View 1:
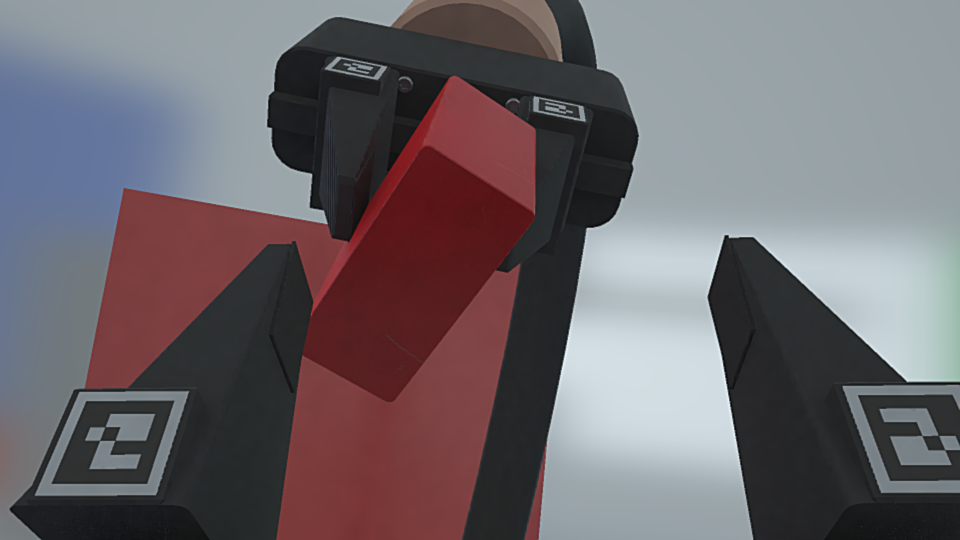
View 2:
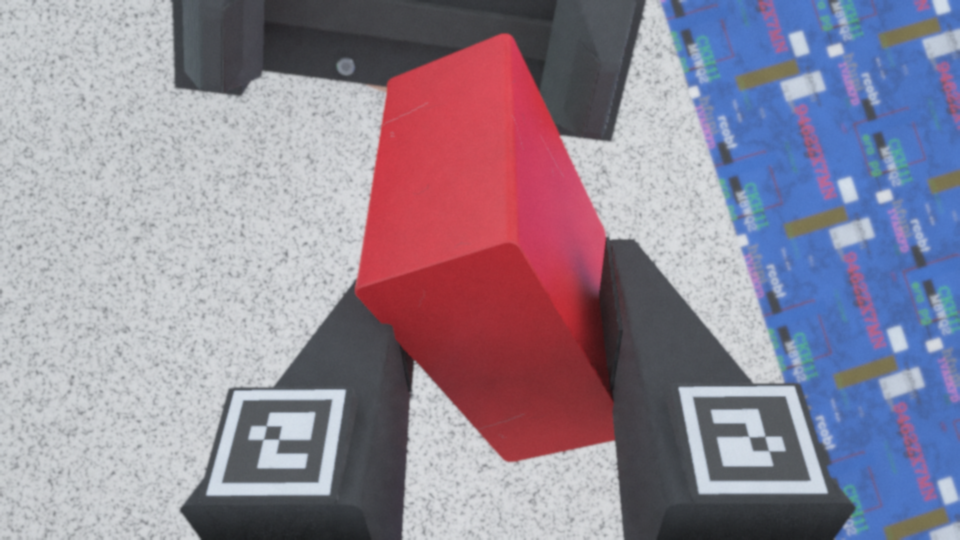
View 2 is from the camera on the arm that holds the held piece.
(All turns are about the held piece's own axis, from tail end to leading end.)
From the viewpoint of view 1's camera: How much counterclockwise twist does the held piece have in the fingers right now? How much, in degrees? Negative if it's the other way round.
-23
